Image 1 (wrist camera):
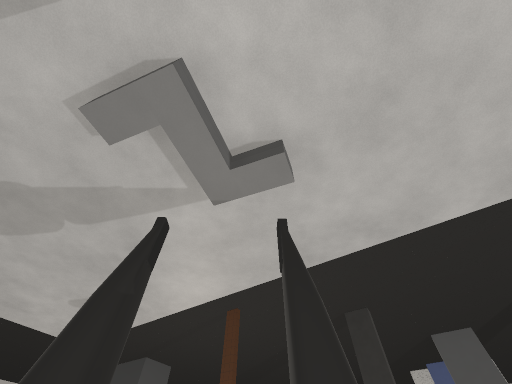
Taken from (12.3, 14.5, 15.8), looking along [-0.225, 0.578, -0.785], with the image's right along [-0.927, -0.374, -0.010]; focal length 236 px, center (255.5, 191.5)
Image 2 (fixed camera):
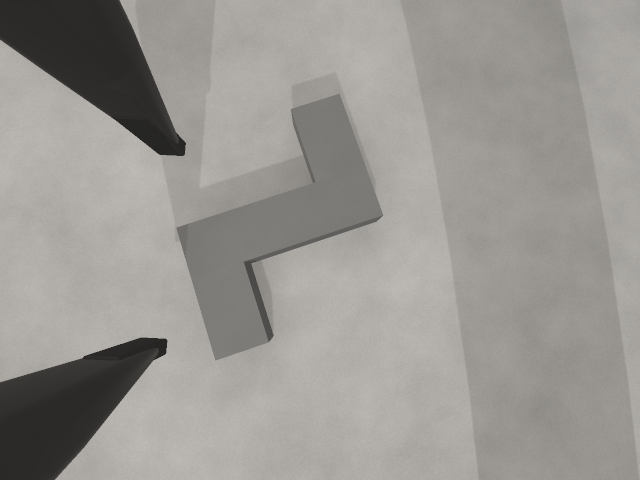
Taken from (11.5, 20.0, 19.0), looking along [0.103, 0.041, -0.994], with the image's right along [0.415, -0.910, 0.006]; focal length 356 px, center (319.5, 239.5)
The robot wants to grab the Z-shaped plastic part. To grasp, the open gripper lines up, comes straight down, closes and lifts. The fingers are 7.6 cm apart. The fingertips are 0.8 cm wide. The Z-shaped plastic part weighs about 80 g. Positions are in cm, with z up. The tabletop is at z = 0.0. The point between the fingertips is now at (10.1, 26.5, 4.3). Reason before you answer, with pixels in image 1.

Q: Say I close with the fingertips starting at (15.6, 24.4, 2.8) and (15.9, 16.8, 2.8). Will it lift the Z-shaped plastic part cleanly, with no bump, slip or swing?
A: Open fingertips: (153, 162) and (167, 27)
Their height above the table: 2.8 cm
Way in: clear.
Between the pads: nothing. They close 0.9 cm short of it.
Answer: No
